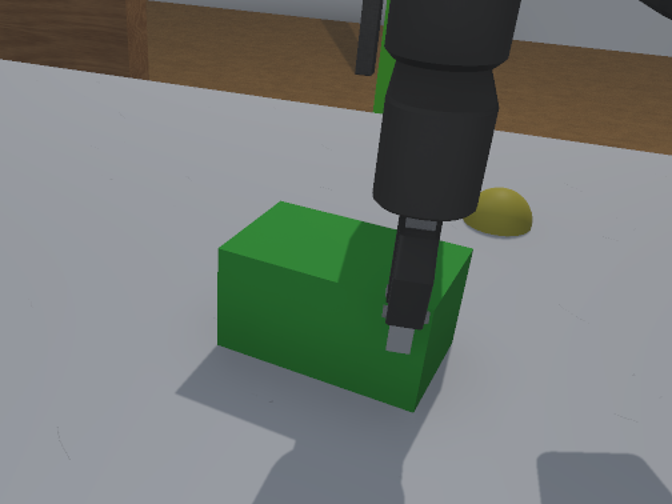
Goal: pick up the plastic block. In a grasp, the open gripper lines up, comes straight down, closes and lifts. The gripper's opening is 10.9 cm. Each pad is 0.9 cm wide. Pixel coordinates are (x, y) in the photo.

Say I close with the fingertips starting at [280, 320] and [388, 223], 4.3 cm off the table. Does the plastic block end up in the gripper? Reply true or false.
true
